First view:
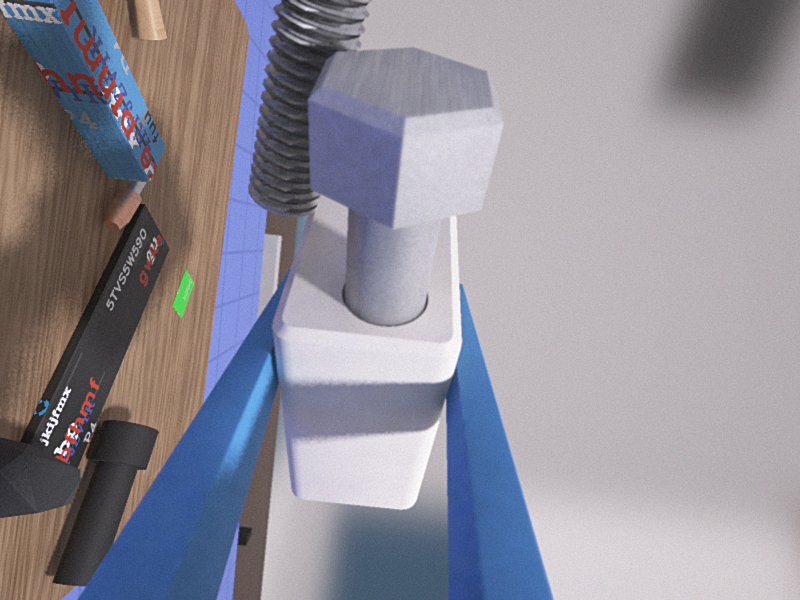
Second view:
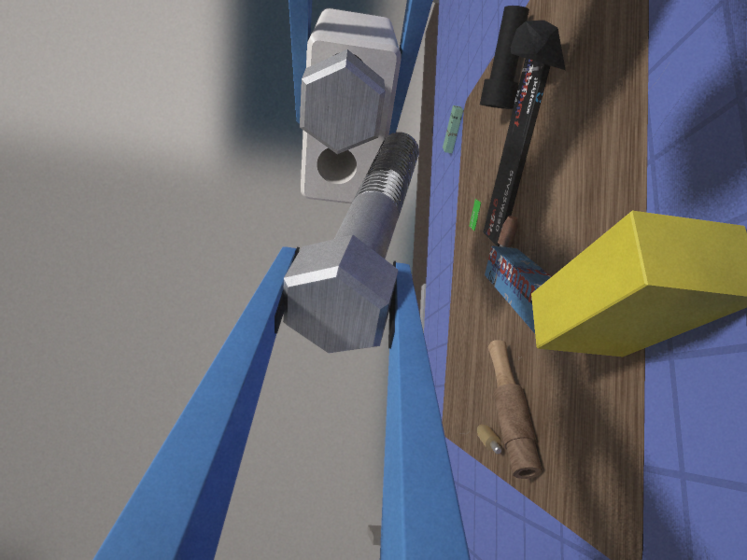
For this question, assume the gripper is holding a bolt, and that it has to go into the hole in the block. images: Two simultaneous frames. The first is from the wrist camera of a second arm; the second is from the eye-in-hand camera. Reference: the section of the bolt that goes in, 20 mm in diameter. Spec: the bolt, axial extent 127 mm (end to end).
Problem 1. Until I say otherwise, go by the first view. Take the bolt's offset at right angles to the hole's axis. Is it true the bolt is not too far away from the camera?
Yes

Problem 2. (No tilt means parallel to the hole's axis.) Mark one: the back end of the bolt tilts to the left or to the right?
right

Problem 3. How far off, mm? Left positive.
32.4 mm
